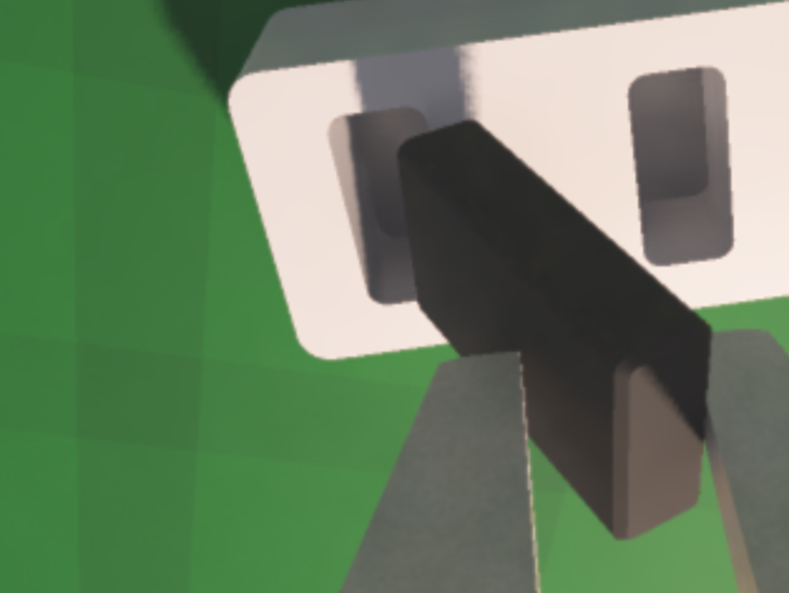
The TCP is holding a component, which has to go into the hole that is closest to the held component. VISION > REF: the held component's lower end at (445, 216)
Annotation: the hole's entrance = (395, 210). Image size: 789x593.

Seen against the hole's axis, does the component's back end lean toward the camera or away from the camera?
away
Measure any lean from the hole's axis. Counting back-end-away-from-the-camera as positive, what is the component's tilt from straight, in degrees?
2 degrees
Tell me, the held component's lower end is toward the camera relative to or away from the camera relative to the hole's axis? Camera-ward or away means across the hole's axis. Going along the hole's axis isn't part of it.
toward
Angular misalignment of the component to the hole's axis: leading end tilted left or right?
left
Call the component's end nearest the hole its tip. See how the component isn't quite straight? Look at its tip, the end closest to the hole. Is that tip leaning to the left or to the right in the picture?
Left
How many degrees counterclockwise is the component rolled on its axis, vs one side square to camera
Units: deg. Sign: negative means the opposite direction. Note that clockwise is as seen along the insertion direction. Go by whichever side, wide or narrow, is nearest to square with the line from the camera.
-31
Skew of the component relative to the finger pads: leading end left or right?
left
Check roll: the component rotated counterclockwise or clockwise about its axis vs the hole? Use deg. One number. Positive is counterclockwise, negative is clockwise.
-3
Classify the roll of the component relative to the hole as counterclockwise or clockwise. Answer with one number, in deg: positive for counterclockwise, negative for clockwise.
-3
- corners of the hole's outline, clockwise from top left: (322, 117), (423, 104), (462, 294), (370, 307)
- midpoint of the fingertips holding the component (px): (604, 356)
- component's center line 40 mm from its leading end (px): (661, 438)
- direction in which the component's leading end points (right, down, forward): [-0.56, -0.54, 0.64]
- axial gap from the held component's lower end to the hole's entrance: 3.4 mm
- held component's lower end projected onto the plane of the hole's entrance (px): (446, 202)
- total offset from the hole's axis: 5.6 mm
